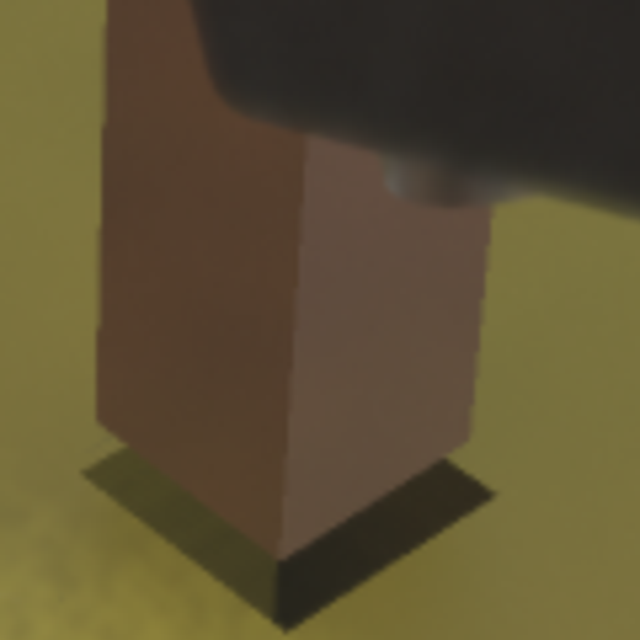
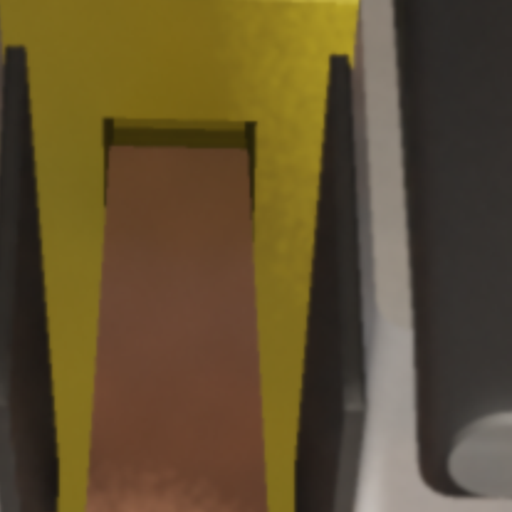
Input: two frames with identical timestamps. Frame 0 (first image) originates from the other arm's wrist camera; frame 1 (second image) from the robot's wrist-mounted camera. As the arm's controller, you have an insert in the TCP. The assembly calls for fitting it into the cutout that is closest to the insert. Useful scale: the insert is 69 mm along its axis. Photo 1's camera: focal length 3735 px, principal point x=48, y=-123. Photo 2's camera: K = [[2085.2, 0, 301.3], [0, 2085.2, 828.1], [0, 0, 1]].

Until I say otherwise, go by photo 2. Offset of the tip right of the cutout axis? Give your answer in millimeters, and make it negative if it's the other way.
-0.1

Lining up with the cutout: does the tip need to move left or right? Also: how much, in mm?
Right, 0.1 mm

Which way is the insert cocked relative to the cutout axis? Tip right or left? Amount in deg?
0°

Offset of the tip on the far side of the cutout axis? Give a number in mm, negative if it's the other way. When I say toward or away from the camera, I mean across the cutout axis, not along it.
0.5
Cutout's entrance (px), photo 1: x=288, y=484
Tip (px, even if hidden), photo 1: x=281, y=442
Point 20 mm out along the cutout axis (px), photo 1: x=318, y=9
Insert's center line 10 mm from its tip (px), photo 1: x=295, y=212
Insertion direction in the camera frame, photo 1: [-0.01, 0.84, 0.55]
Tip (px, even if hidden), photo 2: x=178, y=209
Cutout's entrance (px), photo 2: x=179, y=192
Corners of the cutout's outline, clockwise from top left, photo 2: x=102, y=117, x=256, y=121, x=252, y=264, x=105, y=261
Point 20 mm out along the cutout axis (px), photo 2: x=179, y=332
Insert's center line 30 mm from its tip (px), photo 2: x=177, y=436
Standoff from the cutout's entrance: 1.5 mm
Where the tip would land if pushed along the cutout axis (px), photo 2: x=178, y=200
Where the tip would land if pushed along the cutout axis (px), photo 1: x=279, y=475

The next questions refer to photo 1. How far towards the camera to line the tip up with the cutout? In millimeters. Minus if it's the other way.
0.4
